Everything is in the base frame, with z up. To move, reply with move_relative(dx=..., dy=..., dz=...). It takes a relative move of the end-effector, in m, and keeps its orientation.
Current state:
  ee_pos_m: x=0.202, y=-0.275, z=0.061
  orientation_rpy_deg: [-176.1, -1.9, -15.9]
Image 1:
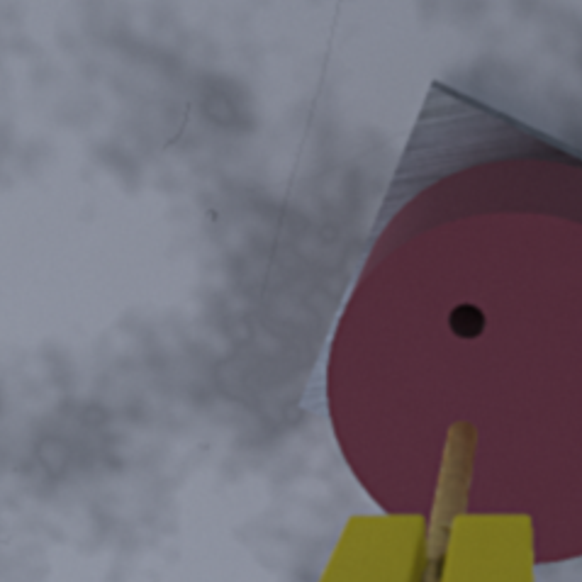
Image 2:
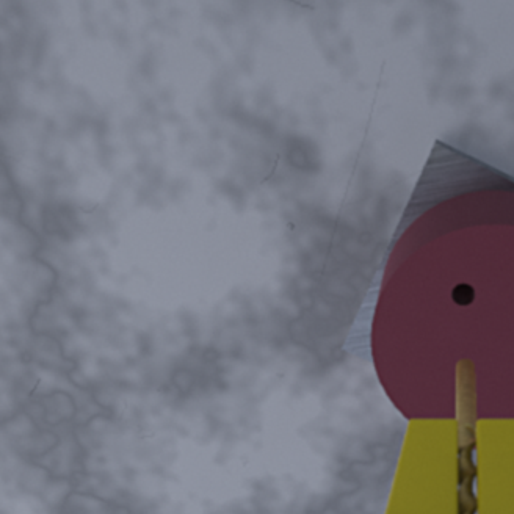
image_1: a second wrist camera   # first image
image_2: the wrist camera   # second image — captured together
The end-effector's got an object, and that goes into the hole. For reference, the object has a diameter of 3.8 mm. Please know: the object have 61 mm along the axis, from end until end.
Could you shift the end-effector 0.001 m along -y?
move_relative(dx=0.000, dy=-0.001, dz=0.000)
